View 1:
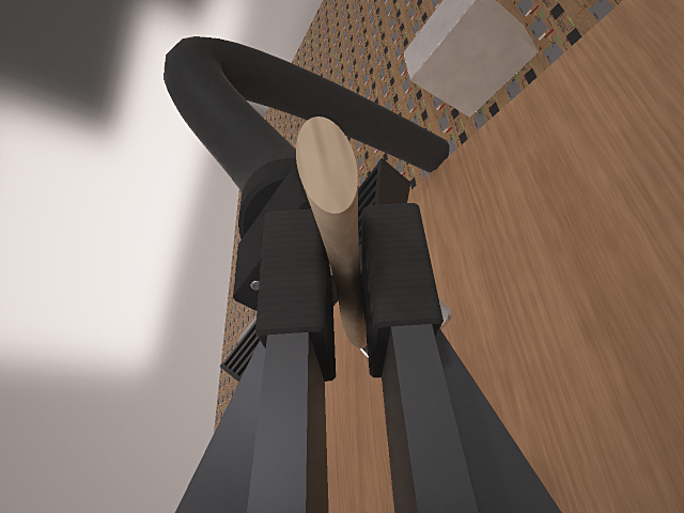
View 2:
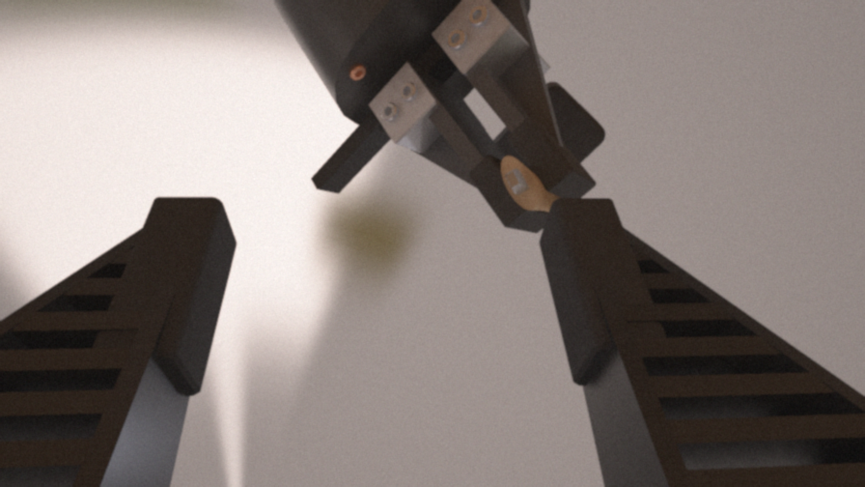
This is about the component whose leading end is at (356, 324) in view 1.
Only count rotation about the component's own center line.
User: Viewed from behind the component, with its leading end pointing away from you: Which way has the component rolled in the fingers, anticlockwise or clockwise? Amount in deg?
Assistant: anticlockwise, 9 degrees
